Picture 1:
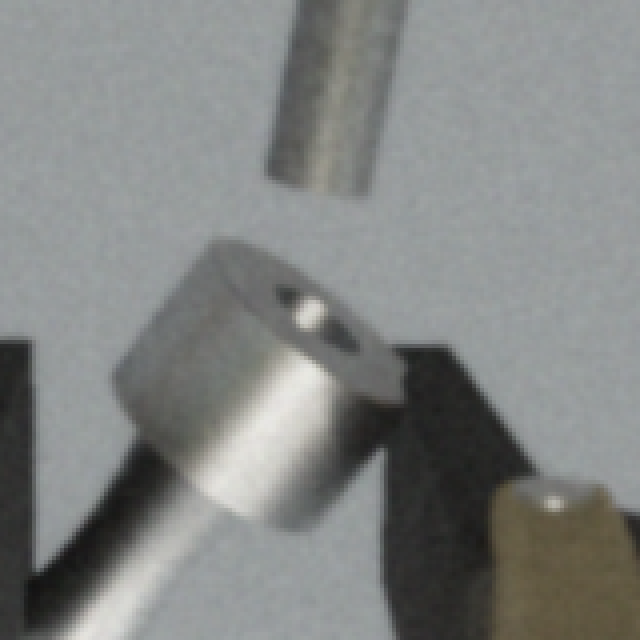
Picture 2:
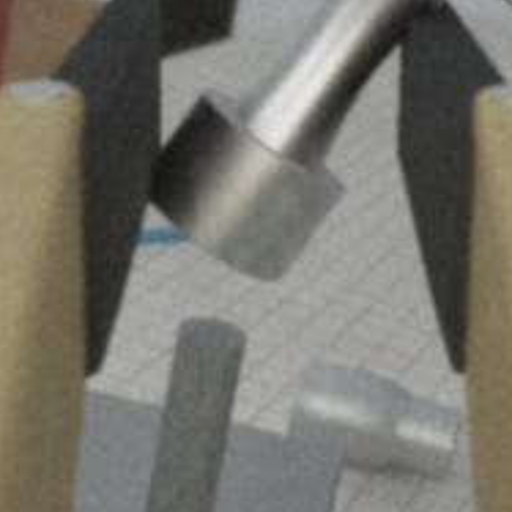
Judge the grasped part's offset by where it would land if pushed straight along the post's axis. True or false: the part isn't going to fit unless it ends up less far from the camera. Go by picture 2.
True
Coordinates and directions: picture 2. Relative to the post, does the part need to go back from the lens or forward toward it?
Forward toward the lens, 3.6 mm.
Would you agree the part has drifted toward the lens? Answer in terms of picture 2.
No
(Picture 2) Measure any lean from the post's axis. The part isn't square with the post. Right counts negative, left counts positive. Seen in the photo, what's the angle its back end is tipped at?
-25°
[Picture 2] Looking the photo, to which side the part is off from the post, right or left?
Left
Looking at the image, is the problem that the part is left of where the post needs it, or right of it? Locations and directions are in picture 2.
It's left of it.
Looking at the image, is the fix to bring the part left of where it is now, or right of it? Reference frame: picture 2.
The fix is to bring it right.
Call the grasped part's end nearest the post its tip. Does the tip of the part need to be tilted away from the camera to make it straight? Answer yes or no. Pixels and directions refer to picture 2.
yes
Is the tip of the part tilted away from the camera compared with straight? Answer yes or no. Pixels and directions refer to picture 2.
no
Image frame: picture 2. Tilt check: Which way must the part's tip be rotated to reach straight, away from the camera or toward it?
The tip must be rotated 6° away from the camera.
